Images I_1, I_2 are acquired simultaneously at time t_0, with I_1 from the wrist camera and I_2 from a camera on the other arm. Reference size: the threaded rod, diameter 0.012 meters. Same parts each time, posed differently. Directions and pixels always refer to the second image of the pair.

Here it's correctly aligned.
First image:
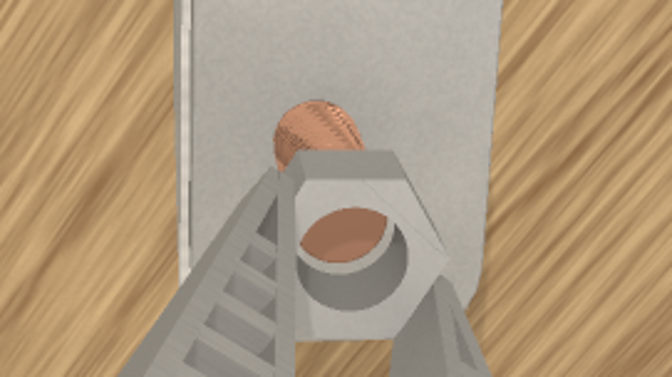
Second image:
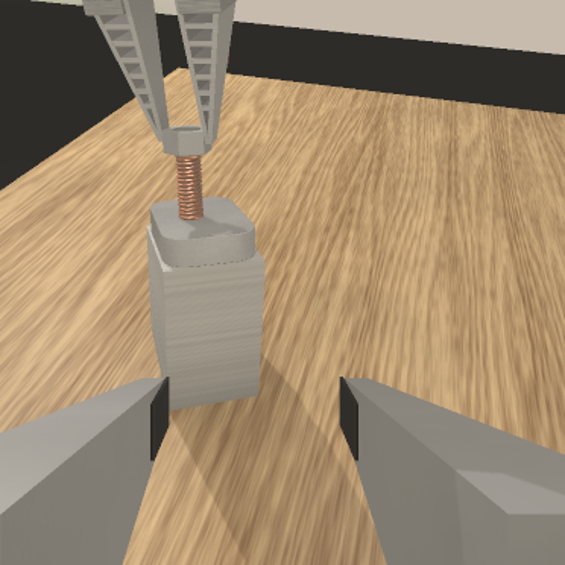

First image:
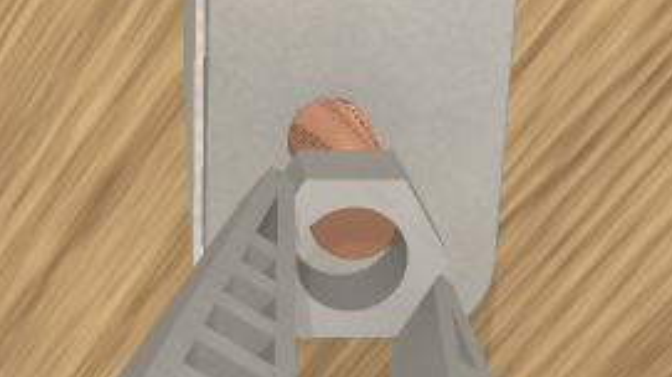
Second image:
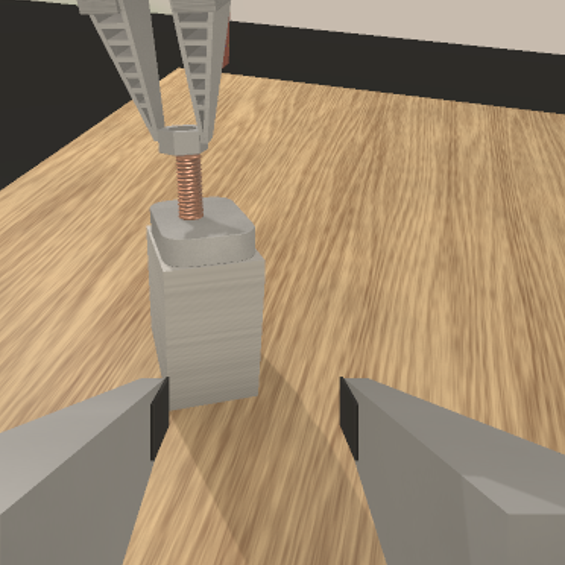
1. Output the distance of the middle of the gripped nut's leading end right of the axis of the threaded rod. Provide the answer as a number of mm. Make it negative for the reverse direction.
-2
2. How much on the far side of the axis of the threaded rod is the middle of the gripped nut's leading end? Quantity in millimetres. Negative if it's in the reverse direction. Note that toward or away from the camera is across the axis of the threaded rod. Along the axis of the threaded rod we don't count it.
-1
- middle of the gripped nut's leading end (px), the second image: [183, 151]
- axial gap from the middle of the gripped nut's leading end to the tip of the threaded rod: 2 mm

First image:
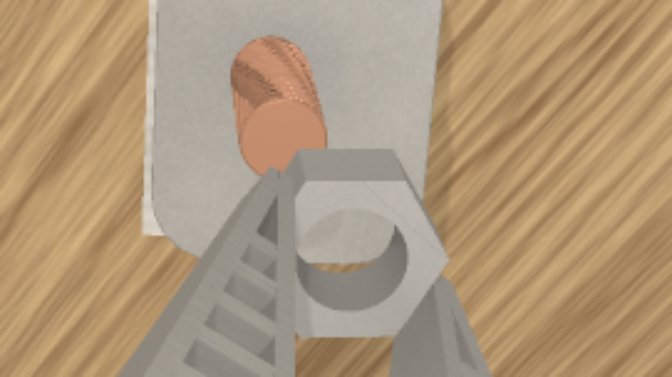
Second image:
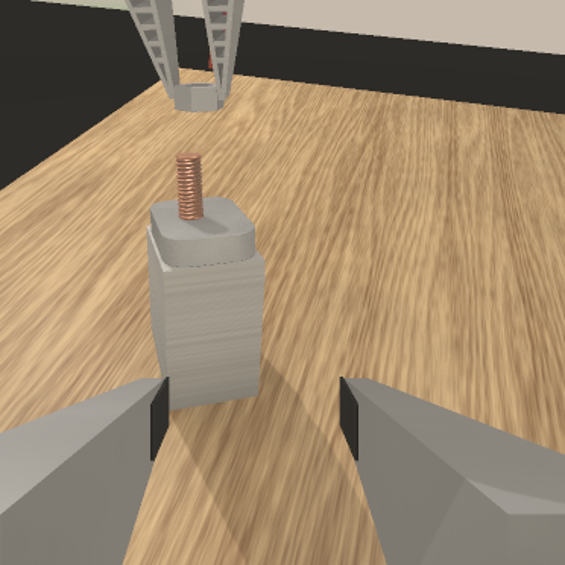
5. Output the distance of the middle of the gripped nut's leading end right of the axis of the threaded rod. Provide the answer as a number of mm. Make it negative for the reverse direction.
6
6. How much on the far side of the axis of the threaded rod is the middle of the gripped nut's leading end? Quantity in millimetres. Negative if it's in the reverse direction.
-2
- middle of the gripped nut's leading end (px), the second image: [199, 108]
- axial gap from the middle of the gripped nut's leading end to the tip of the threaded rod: 21 mm

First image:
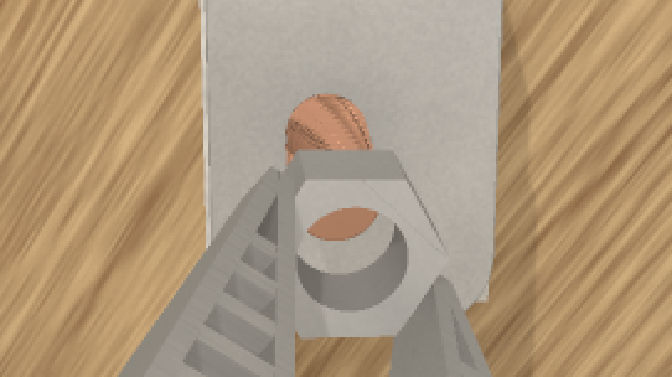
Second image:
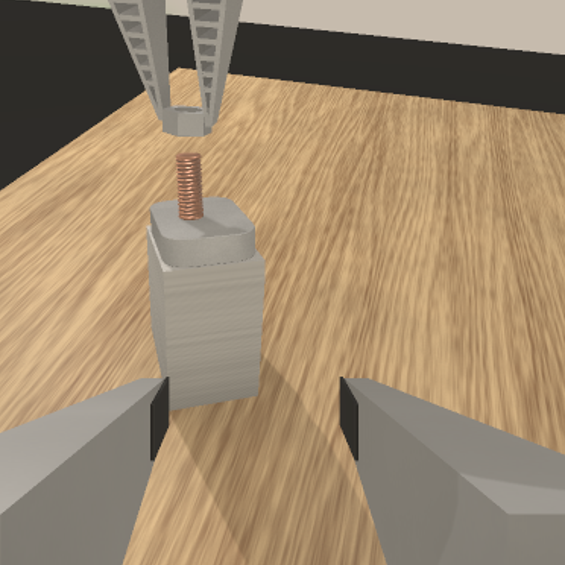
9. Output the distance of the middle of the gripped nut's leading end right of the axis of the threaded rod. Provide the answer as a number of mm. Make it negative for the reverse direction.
0
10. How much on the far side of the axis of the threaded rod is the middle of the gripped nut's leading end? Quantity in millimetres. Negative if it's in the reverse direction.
0
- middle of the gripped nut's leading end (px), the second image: [187, 132]
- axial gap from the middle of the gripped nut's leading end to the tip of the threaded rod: 10 mm

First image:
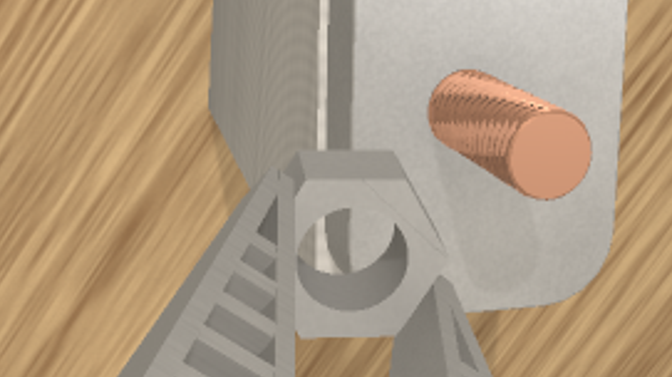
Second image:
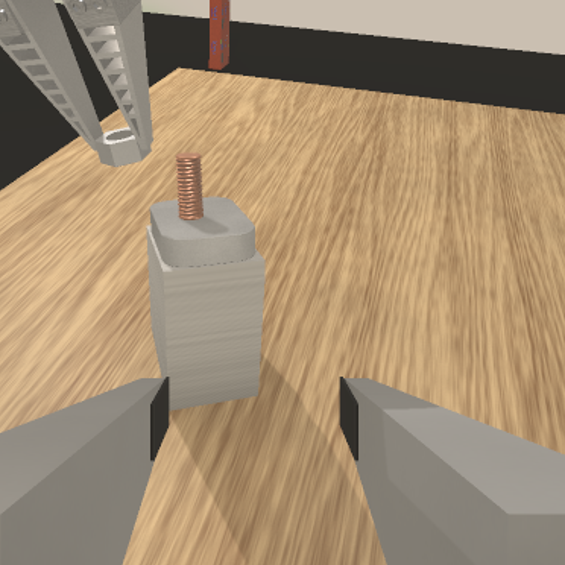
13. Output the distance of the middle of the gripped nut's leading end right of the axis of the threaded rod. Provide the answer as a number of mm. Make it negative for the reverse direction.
-27
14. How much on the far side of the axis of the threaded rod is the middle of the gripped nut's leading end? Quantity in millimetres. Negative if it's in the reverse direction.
-10
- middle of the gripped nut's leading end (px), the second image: [126, 157]
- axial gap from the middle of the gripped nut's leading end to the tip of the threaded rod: 2 mm
